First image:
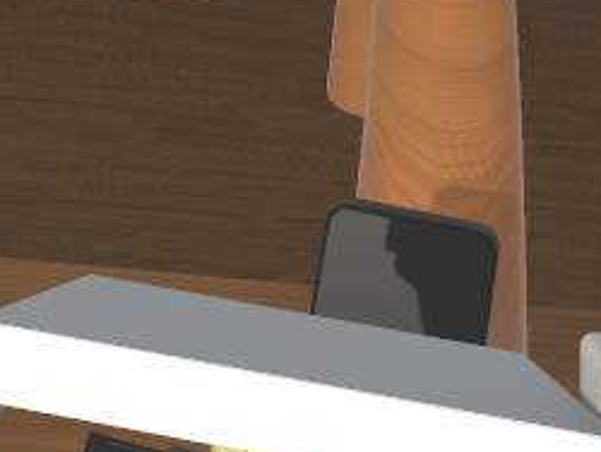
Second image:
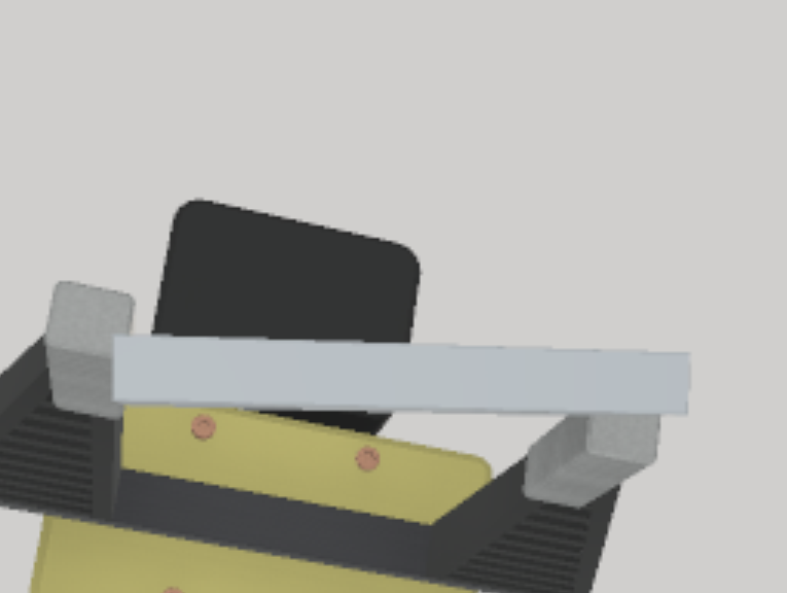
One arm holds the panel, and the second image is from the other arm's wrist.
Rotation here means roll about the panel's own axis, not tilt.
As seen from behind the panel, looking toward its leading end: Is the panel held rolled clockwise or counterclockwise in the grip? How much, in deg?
10° clockwise

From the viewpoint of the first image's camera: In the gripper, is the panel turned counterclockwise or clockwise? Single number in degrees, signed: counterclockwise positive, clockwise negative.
-10

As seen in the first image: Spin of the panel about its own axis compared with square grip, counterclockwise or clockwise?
Clockwise

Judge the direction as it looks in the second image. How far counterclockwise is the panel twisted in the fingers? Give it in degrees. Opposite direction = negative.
10
